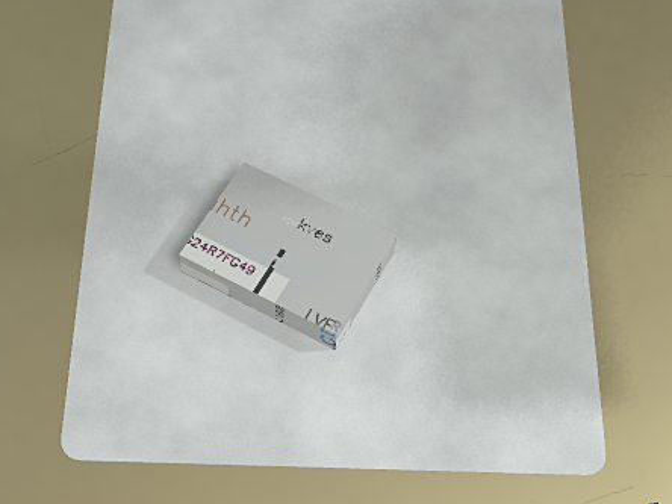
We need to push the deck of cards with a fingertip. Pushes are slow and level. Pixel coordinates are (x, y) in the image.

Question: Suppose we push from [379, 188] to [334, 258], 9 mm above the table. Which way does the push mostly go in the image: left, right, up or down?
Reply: down

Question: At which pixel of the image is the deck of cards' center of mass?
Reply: [288, 253]

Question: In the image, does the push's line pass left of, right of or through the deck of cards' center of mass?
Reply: Right of it

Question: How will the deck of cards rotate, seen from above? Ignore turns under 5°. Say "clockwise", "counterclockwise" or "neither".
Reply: clockwise
